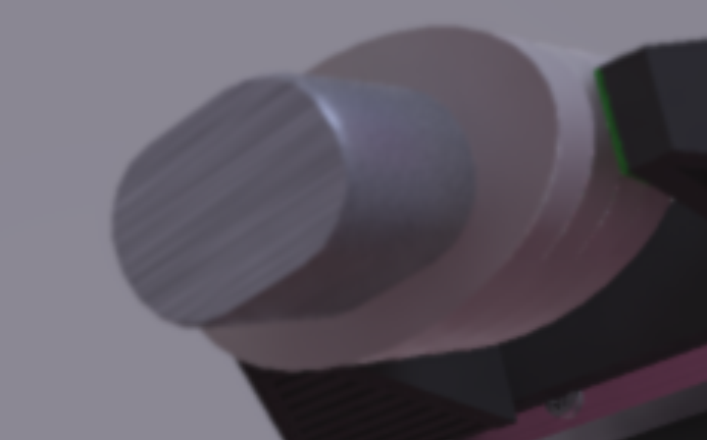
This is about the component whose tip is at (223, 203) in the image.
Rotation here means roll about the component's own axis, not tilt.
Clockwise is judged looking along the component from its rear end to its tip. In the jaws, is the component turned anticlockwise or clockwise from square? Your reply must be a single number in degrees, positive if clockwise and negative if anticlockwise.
7
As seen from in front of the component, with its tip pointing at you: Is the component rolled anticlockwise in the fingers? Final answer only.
Yes
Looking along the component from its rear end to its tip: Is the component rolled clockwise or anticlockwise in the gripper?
Clockwise
